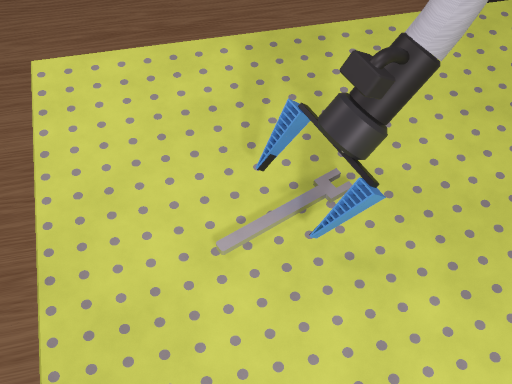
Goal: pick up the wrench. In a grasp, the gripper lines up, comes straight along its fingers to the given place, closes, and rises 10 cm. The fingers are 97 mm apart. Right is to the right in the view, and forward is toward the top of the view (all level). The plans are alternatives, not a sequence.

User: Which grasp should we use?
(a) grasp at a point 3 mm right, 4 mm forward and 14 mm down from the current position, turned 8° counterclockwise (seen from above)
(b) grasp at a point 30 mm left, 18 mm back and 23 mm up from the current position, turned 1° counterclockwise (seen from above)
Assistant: (a)
